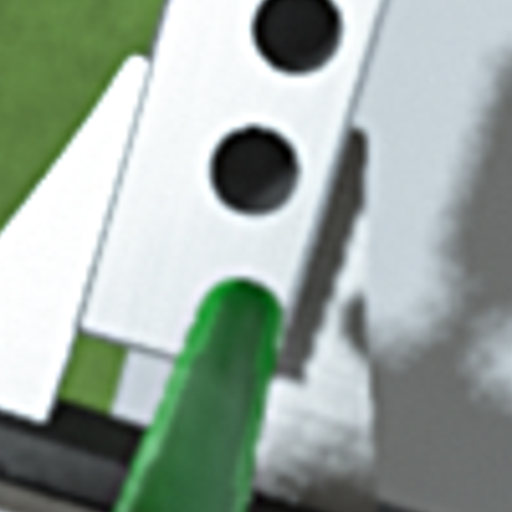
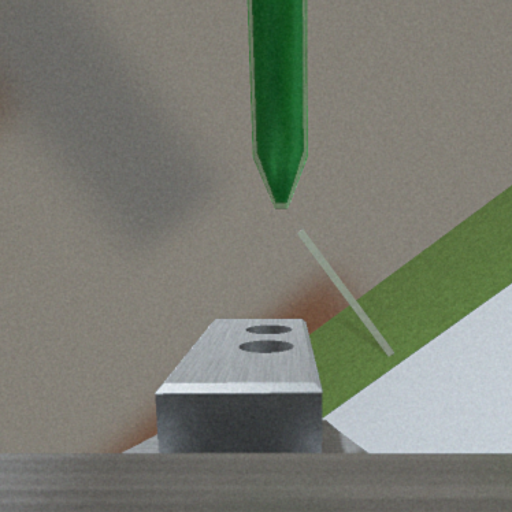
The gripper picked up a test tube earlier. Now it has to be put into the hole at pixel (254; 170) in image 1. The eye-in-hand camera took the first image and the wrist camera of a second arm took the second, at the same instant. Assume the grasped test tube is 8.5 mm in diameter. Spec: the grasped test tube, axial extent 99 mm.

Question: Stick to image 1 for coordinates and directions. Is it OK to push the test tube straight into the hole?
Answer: No. Tilt the test tube's rear end 2° right and 5° toward the top of the picture, pivoting on its tip. Shift the test tube 10 mm toward the top of the picture. Then guide it straight in.
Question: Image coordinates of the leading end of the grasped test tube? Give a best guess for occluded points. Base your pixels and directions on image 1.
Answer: (246, 297)
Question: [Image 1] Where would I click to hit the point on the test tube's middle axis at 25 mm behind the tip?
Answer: (222, 377)
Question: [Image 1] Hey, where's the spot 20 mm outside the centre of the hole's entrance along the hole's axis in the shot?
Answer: (246, 194)
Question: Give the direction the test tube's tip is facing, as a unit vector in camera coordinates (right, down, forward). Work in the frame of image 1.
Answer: [0.05, -0.30, 0.95]
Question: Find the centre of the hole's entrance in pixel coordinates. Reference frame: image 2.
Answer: (266, 346)
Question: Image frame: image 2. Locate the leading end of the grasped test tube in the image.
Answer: (281, 208)
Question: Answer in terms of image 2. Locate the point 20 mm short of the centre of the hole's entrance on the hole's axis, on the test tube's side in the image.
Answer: (265, 237)
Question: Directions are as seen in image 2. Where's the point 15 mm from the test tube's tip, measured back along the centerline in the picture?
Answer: (279, 105)
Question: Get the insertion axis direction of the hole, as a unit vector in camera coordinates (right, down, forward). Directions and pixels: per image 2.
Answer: [0.00, 0.98, 0.19]
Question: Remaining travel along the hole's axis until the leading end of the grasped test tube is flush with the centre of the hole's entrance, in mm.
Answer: 25 mm
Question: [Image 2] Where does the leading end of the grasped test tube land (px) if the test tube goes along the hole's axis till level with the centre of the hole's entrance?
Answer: (281, 358)
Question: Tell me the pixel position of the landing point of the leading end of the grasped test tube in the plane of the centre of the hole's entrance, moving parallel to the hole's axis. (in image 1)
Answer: (255, 257)
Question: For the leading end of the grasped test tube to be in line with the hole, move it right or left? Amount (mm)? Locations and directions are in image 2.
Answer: Left, 3 mm
